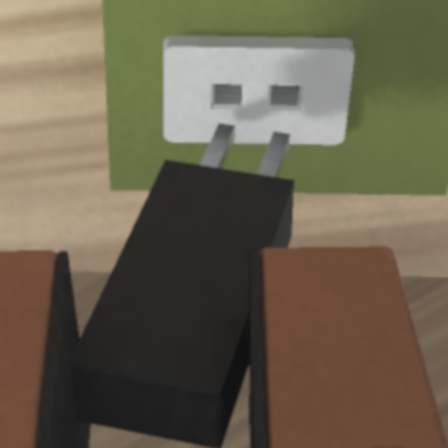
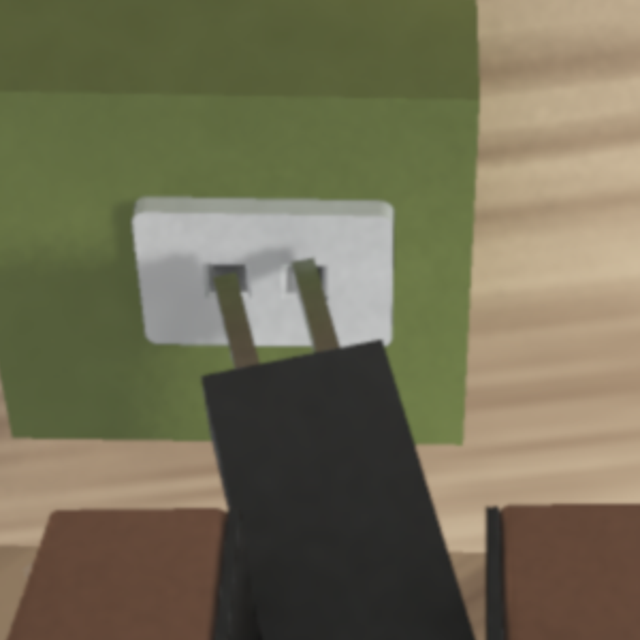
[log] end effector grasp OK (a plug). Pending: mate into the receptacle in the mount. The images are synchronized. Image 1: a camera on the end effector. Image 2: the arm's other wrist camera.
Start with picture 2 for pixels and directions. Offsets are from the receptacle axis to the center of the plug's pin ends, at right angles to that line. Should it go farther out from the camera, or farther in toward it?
Farther out from the camera, 2.6 mm.
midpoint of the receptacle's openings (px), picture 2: (265, 282)
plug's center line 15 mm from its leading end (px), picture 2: (314, 460)
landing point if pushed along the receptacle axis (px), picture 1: (253, 118)

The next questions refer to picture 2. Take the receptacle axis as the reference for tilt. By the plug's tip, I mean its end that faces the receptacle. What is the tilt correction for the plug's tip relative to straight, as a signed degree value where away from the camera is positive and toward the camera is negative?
+6°

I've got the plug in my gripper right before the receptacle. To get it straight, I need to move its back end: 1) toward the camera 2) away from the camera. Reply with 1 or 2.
1
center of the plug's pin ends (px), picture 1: (254, 135)
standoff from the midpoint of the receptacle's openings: 2.2 mm
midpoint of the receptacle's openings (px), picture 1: (256, 97)
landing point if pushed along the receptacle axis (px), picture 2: (266, 252)
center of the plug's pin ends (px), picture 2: (264, 274)
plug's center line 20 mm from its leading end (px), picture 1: (196, 278)
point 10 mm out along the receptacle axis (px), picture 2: (255, 389)

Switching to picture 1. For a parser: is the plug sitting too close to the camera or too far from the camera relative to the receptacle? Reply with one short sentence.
It is too far from the camera.

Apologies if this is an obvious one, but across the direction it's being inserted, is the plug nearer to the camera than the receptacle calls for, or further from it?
further
